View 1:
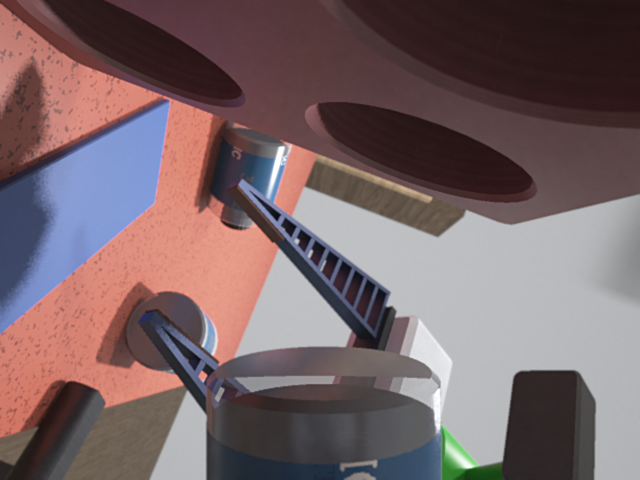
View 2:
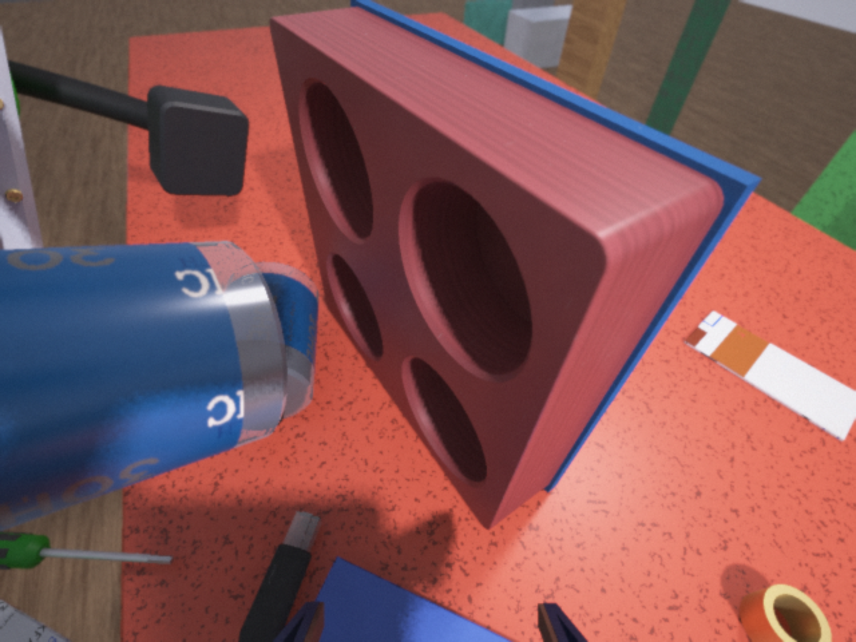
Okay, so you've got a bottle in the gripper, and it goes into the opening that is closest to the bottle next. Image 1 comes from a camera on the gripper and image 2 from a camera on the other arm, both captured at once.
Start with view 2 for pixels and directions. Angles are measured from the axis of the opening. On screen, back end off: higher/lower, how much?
Higher, 11°

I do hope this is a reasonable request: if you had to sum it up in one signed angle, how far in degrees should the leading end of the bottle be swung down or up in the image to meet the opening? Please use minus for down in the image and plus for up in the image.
+11°

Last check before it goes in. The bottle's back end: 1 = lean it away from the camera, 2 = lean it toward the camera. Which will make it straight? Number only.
1

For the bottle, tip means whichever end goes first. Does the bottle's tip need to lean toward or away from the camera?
It needs to lean toward the camera.

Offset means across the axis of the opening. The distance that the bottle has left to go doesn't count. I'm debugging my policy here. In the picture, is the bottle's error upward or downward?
Upward

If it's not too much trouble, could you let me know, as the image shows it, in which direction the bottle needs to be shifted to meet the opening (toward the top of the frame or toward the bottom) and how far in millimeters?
Toward the bottom of the frame, 10.2 mm

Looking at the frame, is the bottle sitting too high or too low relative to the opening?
Too high

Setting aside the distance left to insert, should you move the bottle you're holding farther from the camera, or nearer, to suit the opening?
Nearer

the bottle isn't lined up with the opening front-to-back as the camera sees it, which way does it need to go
forward, toward the camera
